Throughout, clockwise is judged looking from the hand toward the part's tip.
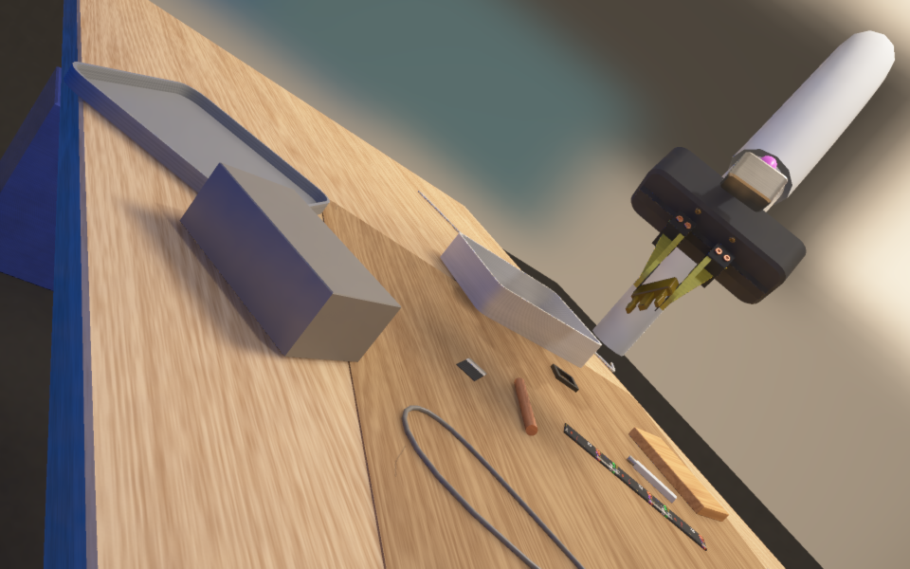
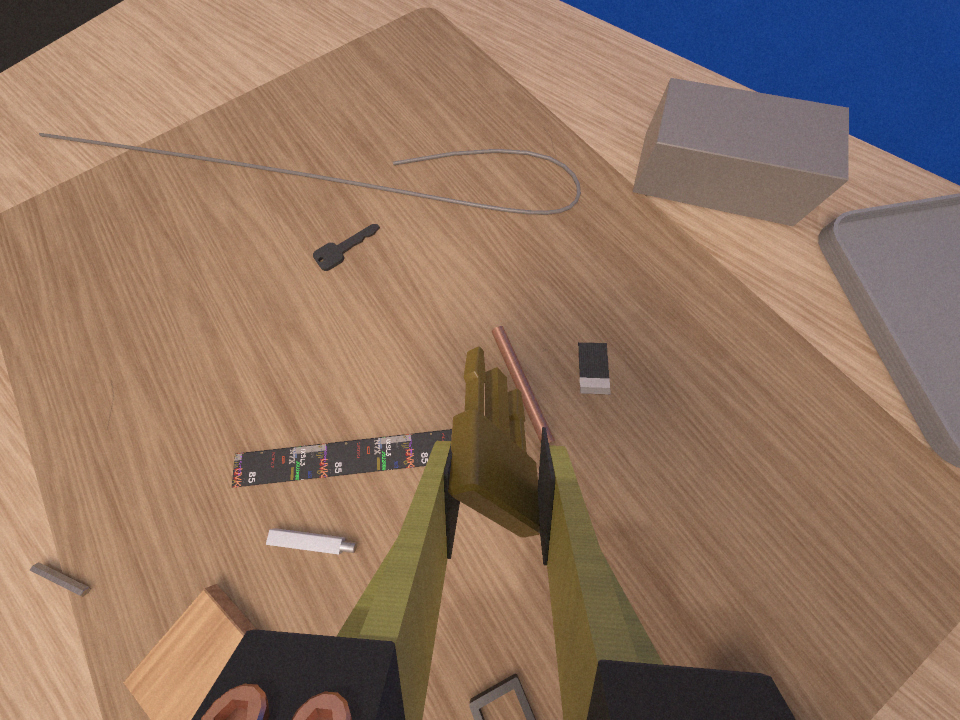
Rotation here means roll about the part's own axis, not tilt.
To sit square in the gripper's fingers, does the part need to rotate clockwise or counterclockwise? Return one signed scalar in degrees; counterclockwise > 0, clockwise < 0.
-32
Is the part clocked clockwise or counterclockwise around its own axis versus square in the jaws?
Counterclockwise
